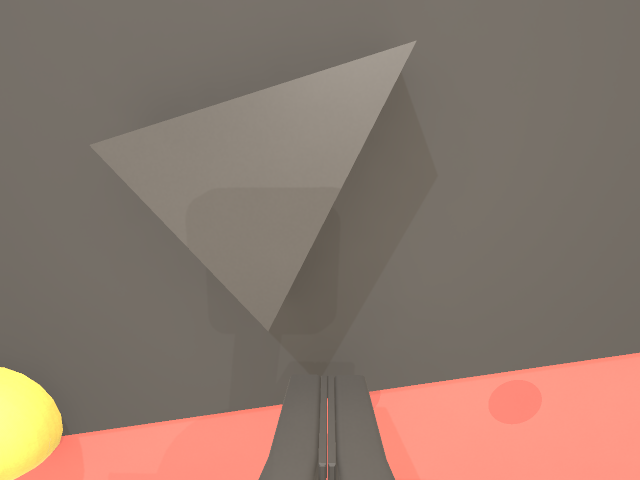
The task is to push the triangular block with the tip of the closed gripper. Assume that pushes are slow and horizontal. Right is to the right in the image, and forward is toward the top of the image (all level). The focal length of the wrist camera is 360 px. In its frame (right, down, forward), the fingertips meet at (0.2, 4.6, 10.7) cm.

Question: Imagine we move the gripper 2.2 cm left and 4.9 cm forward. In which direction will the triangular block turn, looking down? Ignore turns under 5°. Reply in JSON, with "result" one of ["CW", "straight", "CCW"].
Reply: {"result": "CW"}

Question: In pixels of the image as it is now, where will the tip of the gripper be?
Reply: (245, 236)

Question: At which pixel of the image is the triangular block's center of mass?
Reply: (262, 178)

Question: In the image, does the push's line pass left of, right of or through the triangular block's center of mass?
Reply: Left of it

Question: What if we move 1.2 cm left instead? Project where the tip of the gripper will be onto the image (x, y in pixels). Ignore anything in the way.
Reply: (287, 394)
